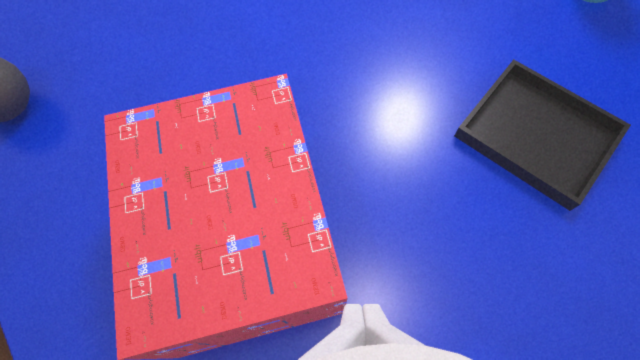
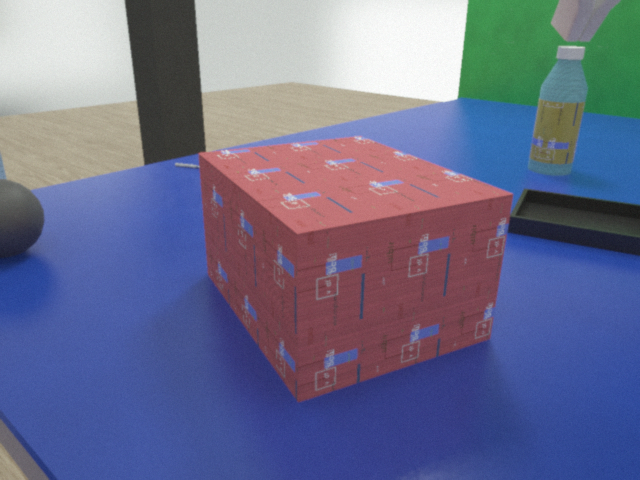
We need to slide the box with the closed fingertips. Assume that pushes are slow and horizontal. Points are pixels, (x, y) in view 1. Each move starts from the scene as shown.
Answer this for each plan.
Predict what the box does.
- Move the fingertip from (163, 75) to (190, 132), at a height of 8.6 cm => It slides along with almost no turn.
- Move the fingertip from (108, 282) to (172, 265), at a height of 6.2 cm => It slides, and turns counterclockwise by about 15° (seen from above).
